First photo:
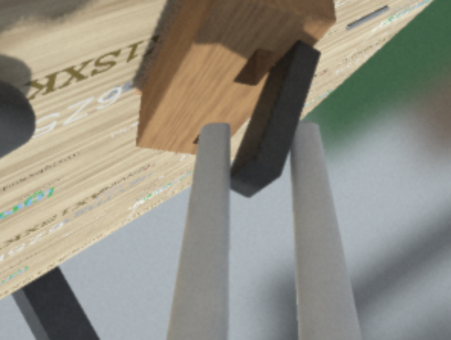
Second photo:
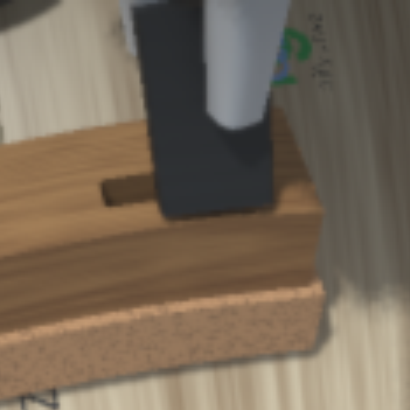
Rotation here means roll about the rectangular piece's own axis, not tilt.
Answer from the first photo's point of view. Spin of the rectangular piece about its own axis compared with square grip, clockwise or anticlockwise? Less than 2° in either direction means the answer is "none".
clockwise
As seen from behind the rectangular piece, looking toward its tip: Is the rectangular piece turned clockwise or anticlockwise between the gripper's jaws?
clockwise
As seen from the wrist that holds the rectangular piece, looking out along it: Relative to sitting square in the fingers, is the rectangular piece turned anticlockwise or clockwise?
clockwise
